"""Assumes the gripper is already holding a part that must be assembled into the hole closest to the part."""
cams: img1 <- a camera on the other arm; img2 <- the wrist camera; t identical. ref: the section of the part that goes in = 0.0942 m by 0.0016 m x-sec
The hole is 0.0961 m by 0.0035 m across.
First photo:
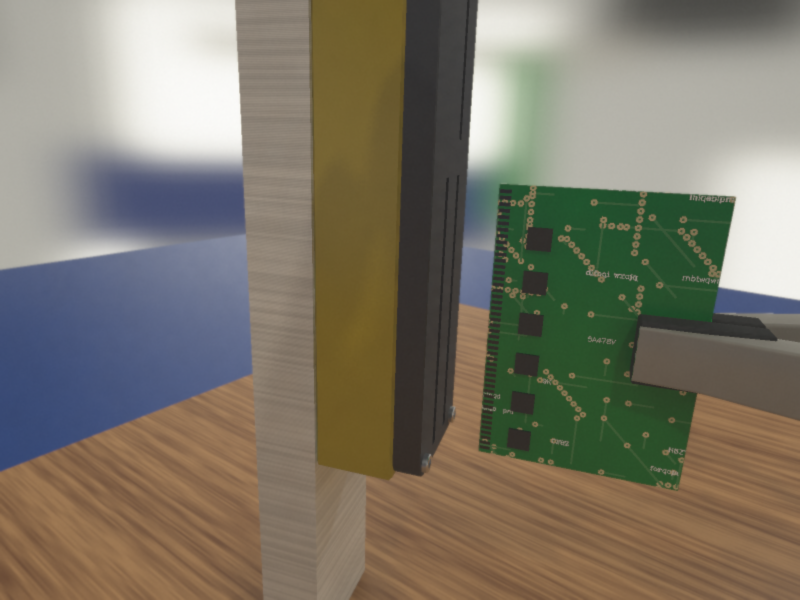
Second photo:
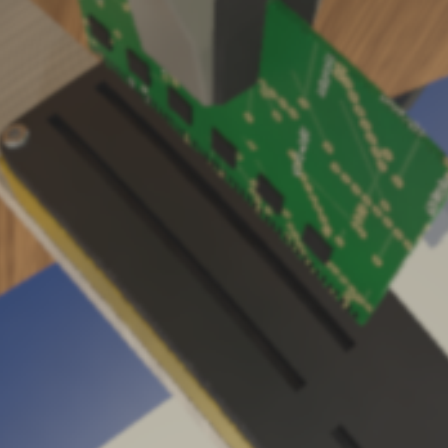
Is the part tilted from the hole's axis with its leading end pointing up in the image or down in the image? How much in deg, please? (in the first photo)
0°

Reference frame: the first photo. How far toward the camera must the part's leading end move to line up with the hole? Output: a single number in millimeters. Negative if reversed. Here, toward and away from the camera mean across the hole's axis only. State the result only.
0.0

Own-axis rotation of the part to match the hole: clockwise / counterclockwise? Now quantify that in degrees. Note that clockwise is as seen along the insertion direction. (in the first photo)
0°

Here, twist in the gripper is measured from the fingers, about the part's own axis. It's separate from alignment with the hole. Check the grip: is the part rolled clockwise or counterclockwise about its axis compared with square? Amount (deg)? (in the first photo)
0°

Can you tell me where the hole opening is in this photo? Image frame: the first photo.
(440, 319)

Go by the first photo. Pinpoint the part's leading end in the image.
(488, 326)

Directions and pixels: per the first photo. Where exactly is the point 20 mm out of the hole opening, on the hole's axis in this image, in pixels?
(498, 327)

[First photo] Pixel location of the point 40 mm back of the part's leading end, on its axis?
(615, 342)

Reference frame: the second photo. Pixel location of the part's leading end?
(218, 168)

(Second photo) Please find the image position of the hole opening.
(217, 201)

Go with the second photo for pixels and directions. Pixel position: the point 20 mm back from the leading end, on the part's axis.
(220, 119)

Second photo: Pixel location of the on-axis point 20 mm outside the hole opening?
(218, 160)

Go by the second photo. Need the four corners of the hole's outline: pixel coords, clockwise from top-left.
(94, 88), (105, 81), (355, 342), (344, 350)

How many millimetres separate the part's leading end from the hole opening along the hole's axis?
16.8 mm

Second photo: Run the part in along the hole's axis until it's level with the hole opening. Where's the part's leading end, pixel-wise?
(217, 201)

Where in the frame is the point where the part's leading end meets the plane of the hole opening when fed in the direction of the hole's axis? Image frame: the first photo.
(440, 319)
